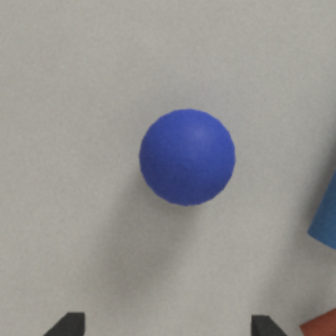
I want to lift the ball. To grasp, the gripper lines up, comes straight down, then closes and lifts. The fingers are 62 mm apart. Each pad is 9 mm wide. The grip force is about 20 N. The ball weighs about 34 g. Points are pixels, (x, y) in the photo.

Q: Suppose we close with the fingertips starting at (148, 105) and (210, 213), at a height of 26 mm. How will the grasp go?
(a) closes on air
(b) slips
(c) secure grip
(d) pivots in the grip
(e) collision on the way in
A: c
